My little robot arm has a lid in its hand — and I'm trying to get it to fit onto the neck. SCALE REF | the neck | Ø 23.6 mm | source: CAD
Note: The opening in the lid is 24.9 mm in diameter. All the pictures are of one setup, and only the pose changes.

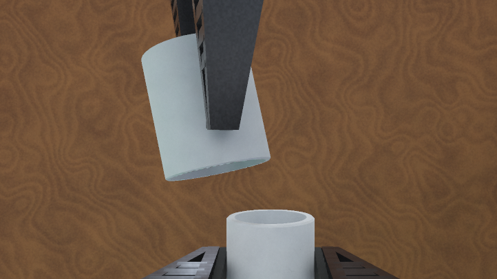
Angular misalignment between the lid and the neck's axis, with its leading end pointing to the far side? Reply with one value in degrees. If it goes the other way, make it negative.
-9

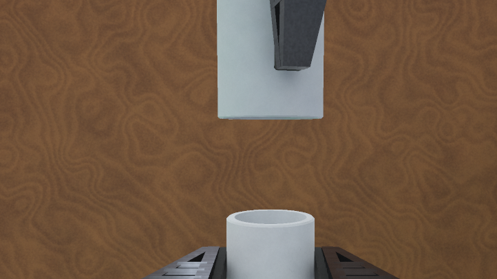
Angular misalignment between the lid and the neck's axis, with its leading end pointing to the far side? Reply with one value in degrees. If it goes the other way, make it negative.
0

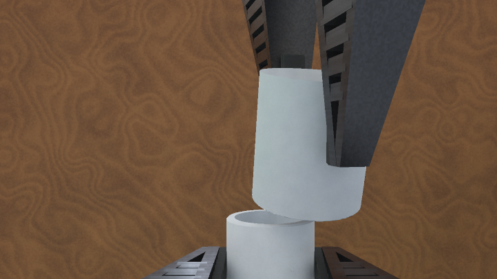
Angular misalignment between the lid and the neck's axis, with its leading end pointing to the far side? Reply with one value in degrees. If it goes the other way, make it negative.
13

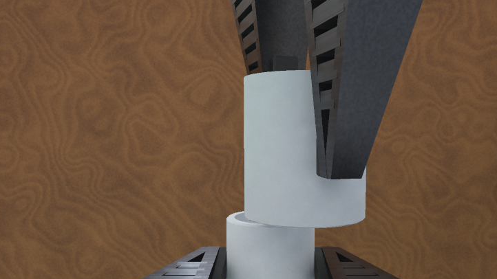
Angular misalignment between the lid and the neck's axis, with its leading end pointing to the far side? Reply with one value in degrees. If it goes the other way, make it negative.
0

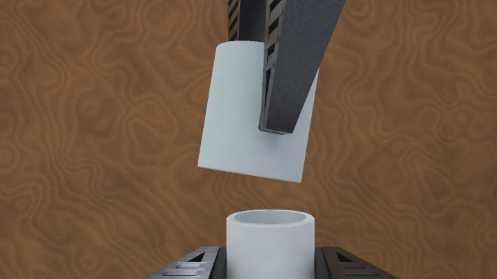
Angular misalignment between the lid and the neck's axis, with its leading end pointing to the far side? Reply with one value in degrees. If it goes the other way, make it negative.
-5
